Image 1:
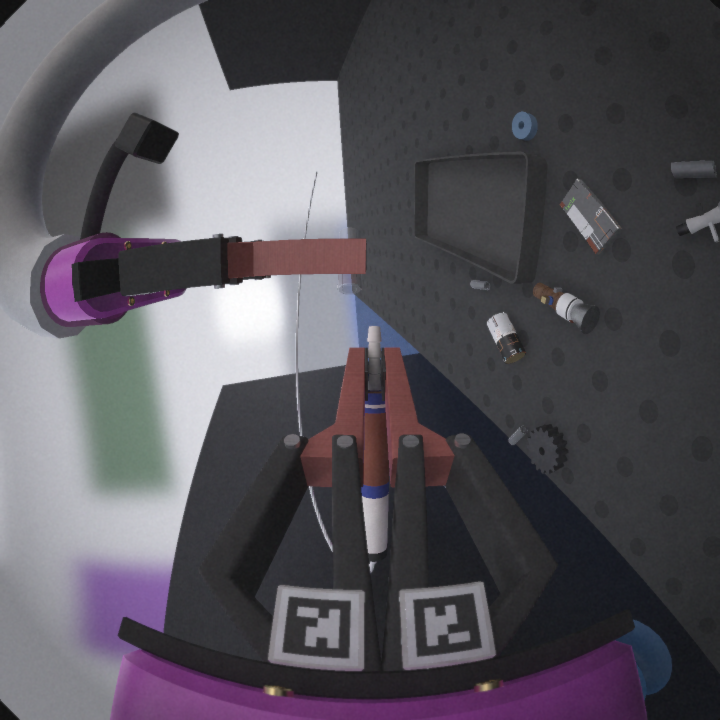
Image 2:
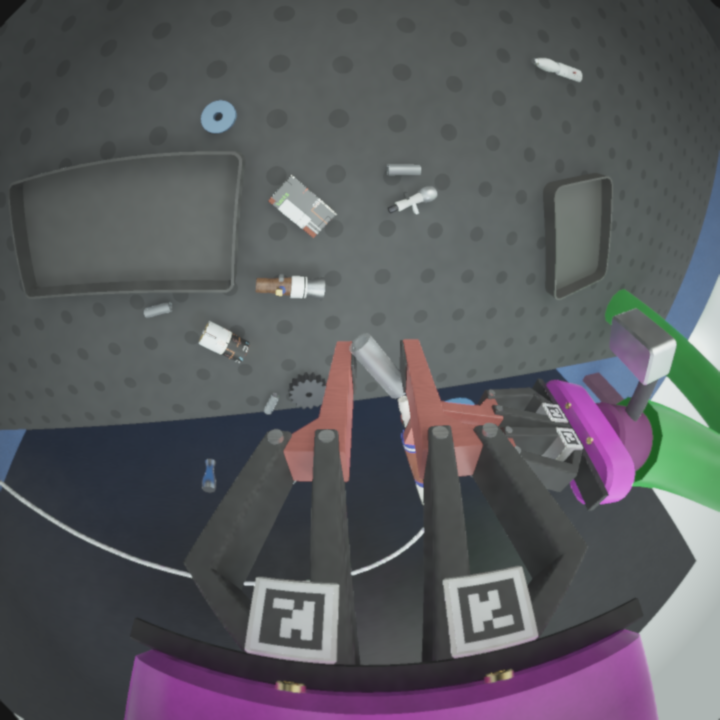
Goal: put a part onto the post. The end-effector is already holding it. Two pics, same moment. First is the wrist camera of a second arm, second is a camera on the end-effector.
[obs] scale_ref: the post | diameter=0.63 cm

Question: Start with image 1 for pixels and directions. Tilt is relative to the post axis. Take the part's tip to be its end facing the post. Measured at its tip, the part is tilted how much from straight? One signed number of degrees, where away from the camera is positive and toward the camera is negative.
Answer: -19°
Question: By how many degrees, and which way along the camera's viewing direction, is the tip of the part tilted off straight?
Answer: 19° toward the camera
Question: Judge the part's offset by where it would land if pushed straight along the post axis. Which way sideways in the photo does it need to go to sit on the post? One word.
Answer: right
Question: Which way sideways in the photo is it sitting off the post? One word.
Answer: left
